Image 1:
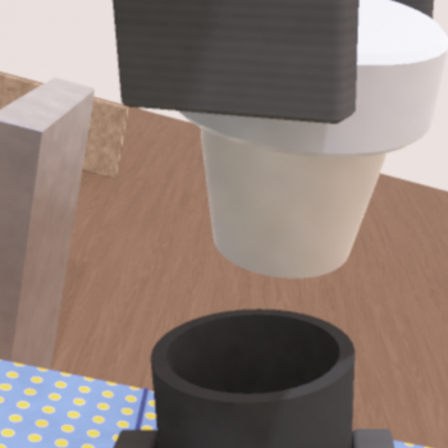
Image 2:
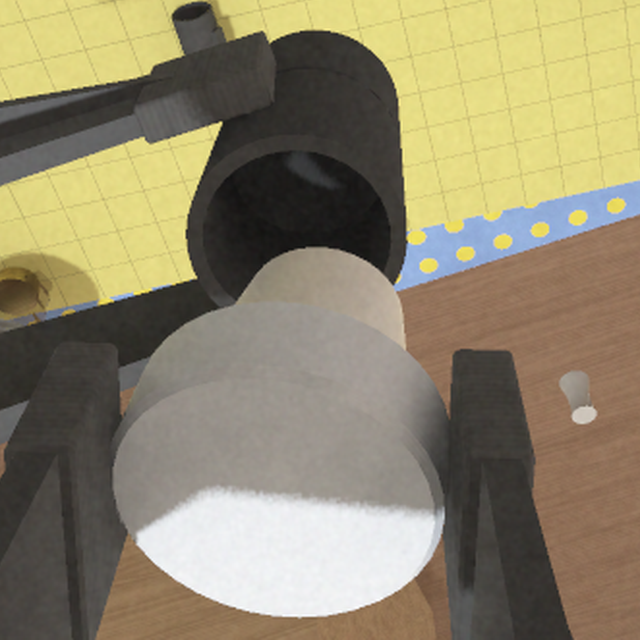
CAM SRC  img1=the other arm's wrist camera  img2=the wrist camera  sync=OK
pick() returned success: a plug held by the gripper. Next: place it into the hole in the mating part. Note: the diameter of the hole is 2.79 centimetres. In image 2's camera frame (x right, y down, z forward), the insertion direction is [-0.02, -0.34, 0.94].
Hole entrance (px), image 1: (254, 350)
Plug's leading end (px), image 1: (282, 241)
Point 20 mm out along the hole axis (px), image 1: (250, 232)
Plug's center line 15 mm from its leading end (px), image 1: (293, 152)
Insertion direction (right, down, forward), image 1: [-0.02, 0.91, 0.41]
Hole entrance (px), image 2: (297, 238)
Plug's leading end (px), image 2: (324, 313)
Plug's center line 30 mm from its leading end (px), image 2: (281, 472)
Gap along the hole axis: 17 mm
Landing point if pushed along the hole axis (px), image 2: (329, 259)
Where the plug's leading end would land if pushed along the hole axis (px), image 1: (283, 340)
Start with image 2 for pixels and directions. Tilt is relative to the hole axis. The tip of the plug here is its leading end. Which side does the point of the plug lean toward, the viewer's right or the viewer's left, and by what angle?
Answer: The viewer's right, 6°
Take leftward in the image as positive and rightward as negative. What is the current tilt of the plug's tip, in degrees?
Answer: -6°
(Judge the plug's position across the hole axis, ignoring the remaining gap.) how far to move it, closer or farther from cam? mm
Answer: closer, 3 mm
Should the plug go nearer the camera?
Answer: Yes
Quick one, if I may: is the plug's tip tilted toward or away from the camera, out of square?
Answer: Toward
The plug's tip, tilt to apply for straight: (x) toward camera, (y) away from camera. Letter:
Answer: y
